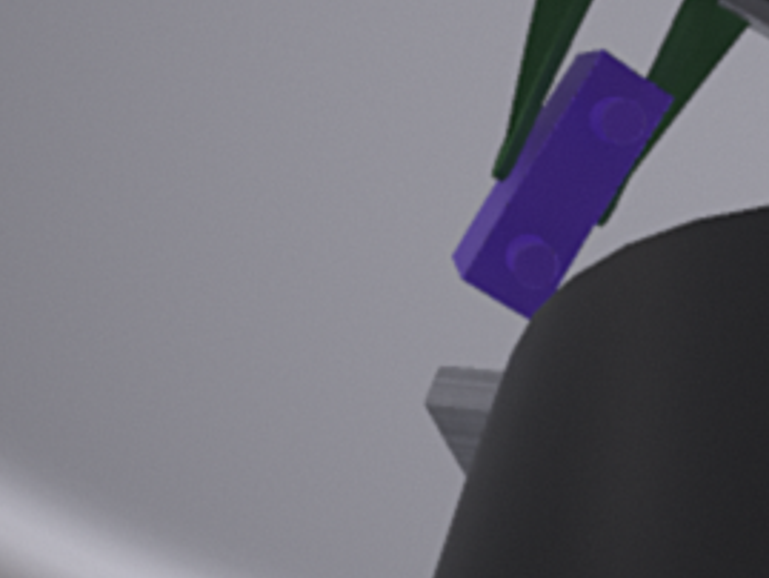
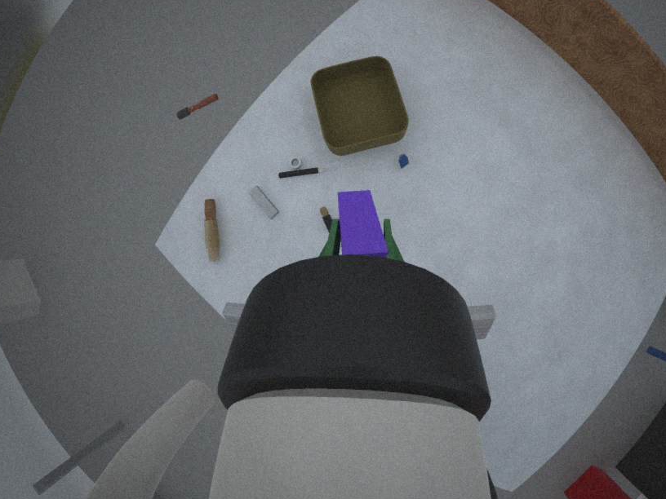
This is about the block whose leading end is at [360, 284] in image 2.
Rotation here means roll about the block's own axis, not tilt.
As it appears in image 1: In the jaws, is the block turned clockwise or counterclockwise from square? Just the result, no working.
Clockwise
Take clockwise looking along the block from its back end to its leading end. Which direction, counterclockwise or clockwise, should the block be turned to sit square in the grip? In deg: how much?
8 degrees clockwise
